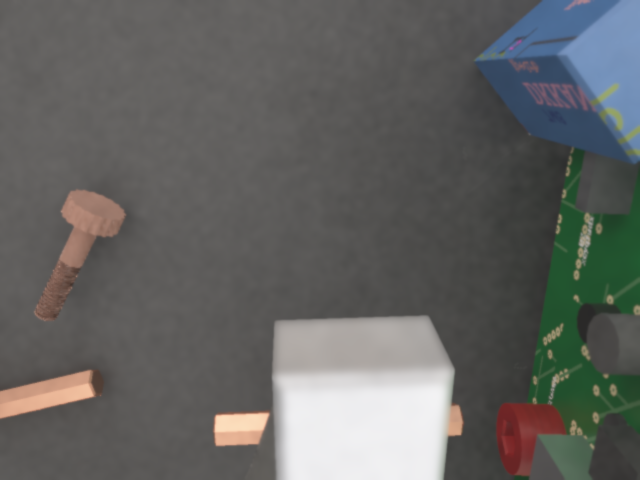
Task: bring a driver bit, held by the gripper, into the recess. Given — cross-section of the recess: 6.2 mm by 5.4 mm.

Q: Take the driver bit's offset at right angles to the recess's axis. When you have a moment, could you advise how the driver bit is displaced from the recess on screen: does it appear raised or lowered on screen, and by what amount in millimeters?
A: Raised, 3.2 mm
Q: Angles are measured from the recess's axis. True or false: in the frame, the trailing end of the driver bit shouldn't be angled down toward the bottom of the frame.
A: True
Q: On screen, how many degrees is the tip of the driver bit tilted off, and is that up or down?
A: 3°, up
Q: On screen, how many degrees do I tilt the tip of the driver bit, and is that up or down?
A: 3°, down
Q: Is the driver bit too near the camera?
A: Yes
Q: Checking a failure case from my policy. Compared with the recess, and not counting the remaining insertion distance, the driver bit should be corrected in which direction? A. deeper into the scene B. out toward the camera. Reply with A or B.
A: A
